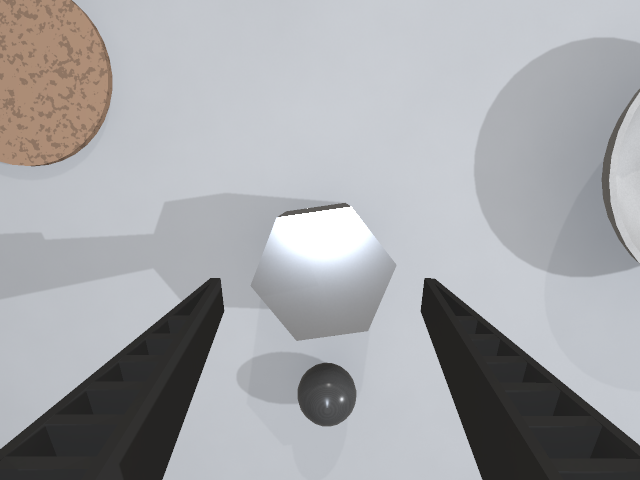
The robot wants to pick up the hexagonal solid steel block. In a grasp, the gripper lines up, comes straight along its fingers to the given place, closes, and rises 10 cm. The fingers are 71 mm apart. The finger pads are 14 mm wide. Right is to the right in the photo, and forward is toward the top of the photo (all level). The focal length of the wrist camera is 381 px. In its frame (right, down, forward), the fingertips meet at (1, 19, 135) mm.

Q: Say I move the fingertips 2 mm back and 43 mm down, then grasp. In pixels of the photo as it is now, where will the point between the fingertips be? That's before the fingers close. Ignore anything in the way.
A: (322, 273)

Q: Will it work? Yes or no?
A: Yes

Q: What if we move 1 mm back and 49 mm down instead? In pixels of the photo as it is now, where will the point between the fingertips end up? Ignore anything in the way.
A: (322, 268)

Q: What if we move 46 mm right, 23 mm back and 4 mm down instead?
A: (444, 352)

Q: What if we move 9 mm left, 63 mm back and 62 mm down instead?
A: (306, 376)

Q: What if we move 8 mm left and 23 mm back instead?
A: (301, 355)

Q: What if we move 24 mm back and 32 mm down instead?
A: (322, 326)

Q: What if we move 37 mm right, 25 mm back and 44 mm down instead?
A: (400, 319)

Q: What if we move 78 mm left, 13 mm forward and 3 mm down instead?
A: (105, 257)
